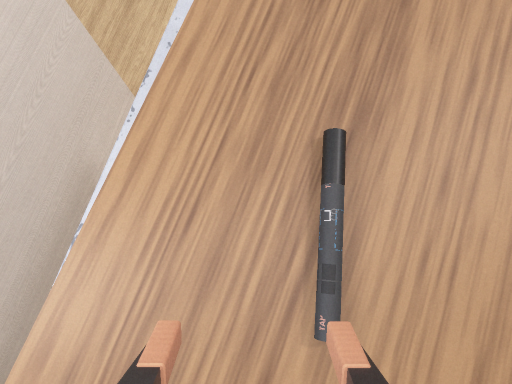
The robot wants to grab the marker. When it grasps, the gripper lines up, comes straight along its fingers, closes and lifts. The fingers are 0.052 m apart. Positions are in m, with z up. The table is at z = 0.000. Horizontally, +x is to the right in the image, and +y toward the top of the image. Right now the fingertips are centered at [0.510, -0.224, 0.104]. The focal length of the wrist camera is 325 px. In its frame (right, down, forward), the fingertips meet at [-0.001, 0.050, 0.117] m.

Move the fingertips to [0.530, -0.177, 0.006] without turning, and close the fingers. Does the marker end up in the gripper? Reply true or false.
false

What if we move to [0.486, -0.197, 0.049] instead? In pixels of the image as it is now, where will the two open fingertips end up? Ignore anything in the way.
[161, 256] and [257, 256]

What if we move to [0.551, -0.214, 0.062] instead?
[283, 291] and [388, 291]

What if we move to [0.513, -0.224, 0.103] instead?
[190, 331] and [334, 331]

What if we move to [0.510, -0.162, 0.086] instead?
[197, 177] and [311, 178]
